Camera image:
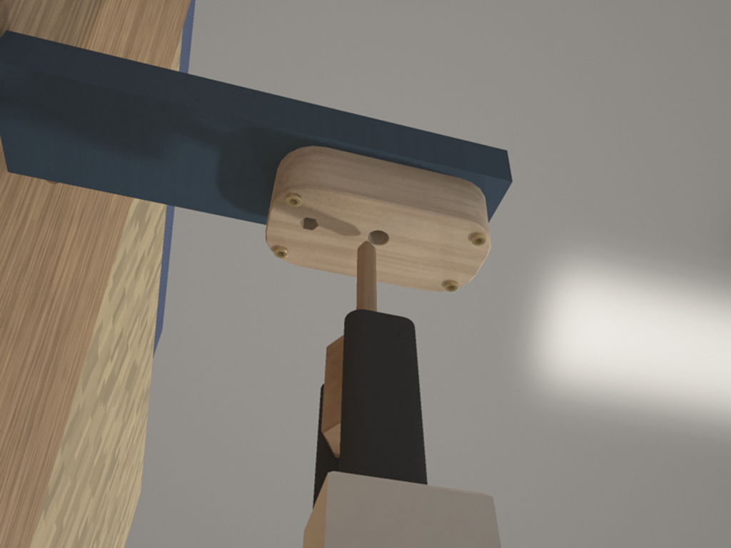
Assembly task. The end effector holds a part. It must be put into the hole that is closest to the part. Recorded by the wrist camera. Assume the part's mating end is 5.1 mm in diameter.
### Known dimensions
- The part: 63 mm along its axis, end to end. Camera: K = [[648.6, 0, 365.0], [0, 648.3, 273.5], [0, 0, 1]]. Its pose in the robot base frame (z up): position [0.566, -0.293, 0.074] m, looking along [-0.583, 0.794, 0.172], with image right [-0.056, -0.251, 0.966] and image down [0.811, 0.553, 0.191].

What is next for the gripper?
Swing the part's rear end 8 degrees to the far side, pivoting on its tip. Move the part 3.1 mm right and 0.7 mm to the far side. Then slide it straight in.
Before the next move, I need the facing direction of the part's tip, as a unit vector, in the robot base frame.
[-0.97, 0.23, 0.00]
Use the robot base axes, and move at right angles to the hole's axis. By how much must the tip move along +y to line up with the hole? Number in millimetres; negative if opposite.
-0.1
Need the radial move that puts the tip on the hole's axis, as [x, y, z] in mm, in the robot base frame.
[0.0, -0.1, 3.2]
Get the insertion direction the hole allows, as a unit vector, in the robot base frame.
[-1.00, 0.09, 0.00]
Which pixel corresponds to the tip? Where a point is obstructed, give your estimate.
(366, 243)
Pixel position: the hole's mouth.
(377, 238)
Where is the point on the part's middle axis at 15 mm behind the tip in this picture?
(366, 280)
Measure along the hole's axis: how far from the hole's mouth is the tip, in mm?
2.9 mm
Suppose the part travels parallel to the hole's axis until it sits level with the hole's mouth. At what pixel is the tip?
(366, 236)
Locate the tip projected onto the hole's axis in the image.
(377, 245)
